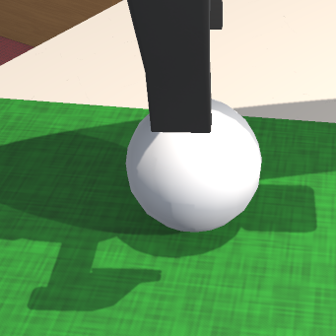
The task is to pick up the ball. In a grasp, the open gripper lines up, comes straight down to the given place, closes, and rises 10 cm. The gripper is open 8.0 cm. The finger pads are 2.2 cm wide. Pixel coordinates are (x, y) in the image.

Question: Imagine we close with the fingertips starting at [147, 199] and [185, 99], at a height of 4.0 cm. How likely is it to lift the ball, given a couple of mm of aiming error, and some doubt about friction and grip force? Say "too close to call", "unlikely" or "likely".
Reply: too close to call
